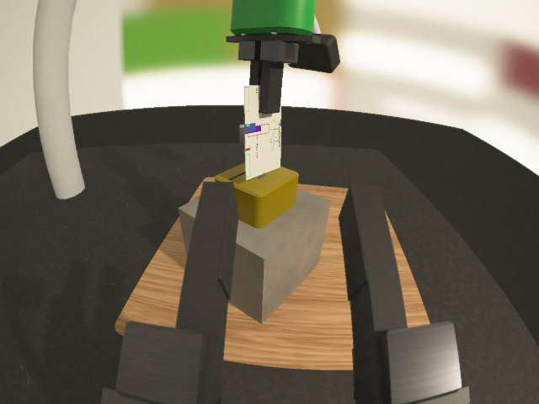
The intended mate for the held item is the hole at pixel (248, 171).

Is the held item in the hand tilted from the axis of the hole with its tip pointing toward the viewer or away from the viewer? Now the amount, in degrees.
7 degrees toward
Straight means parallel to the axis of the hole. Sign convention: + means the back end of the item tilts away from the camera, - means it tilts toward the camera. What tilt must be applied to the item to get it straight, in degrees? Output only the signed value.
-7
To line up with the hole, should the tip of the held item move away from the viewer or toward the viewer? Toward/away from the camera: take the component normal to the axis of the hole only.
away
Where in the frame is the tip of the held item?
(264, 173)
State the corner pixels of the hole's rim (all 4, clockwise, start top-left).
(228, 179), (263, 163), (265, 163), (230, 180)
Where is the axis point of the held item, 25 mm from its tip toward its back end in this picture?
(264, 148)
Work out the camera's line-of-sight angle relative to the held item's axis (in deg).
72
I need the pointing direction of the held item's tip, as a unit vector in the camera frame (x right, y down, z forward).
[0.00, 0.91, 0.41]
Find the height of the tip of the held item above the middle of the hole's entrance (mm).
6
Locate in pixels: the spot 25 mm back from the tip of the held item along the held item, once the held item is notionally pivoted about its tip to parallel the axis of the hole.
(265, 149)
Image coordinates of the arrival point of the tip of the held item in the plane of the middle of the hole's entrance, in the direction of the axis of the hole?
(264, 178)
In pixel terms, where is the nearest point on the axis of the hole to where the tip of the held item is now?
(248, 166)
